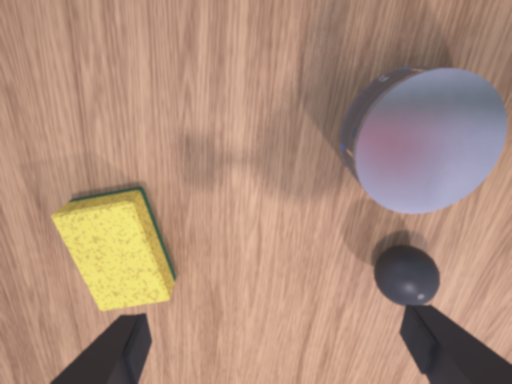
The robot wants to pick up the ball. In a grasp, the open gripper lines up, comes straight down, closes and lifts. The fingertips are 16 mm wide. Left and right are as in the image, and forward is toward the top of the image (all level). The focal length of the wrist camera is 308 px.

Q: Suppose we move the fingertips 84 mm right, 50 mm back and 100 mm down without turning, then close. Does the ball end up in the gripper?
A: Yes.
